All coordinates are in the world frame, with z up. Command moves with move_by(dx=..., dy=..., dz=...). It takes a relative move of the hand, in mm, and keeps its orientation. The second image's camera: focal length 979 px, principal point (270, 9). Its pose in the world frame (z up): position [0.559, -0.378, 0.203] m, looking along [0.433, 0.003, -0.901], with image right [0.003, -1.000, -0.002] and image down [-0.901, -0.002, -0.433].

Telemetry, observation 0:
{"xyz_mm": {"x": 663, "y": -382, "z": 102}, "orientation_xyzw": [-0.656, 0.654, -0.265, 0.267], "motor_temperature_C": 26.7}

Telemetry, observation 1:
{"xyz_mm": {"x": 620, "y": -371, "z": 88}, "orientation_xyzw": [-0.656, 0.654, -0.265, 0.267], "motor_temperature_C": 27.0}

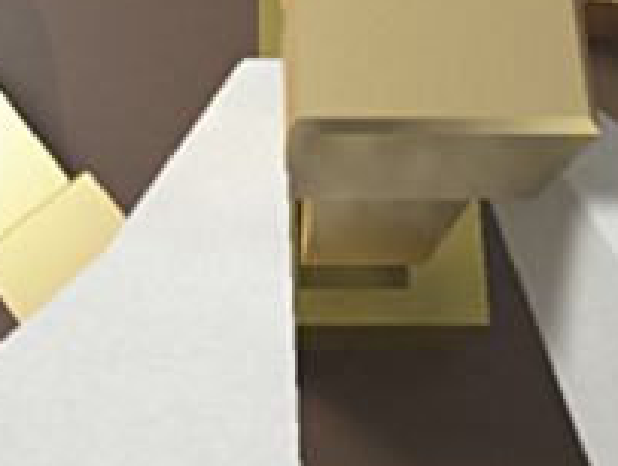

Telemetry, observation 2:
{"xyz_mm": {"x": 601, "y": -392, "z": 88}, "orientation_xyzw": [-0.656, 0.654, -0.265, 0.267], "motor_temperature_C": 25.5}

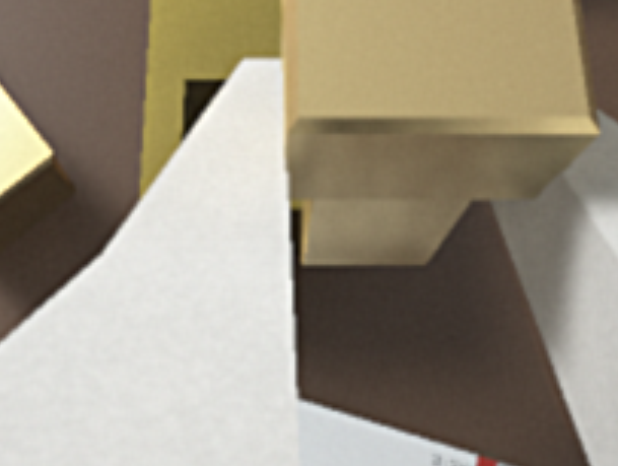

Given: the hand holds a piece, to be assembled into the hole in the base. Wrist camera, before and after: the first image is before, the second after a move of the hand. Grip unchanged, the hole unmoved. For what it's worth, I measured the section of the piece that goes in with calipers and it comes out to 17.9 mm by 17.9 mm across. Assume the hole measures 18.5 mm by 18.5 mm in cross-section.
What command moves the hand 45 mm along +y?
move_by(dx=0, dy=45, dz=0)
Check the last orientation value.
[-0.656, 0.654, -0.265, 0.267]
